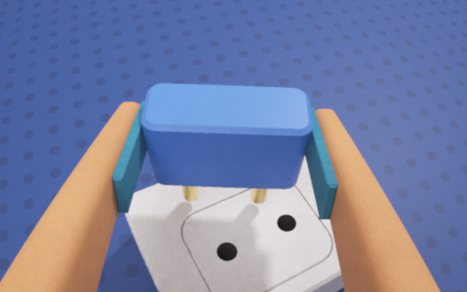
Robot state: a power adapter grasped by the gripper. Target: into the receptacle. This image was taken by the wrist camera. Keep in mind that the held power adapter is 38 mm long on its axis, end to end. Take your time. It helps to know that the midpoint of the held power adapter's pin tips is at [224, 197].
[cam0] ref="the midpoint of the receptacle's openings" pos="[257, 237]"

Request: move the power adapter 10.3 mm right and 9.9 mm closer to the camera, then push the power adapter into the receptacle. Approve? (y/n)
No. Roll the power adapter 29° counterclockwise, as seen from its top. Then make that move, and push it straight in.

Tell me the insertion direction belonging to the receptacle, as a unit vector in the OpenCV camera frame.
[-0.04, 0.65, 0.76]

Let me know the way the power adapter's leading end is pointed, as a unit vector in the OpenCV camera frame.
[-0.04, 0.65, 0.76]

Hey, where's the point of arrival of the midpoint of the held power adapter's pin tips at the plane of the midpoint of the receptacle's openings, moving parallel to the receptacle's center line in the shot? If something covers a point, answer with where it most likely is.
[224, 202]

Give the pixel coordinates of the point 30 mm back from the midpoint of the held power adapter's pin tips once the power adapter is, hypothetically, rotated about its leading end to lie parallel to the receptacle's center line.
[226, 129]
